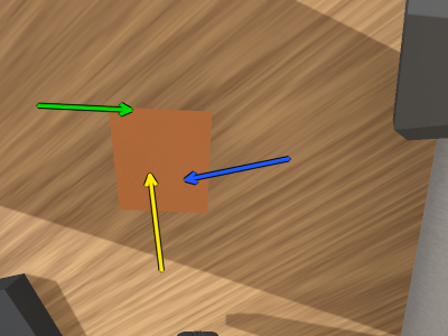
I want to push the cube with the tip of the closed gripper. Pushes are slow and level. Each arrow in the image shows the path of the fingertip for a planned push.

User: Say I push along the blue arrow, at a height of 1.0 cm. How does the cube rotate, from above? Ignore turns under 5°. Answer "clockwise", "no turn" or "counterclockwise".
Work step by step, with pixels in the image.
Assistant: The push goes from [288, 158] to [186, 179].
In the image, it goes mostly left.
The center of mass is at [167, 159].
The push's line passes below the center of mass.
Pushing left, below the center of mass, turns it clockwise.
Answer: clockwise
